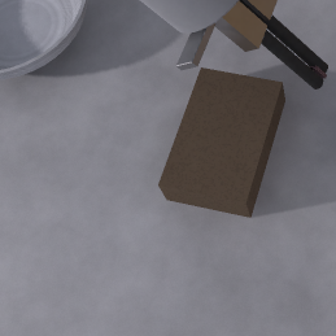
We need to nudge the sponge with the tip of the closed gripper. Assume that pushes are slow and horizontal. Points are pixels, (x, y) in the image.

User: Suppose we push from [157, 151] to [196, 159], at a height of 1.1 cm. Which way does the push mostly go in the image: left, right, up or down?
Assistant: right

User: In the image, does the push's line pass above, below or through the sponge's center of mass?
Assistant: Below it

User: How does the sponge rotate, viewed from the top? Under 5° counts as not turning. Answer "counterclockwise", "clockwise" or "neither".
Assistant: counterclockwise
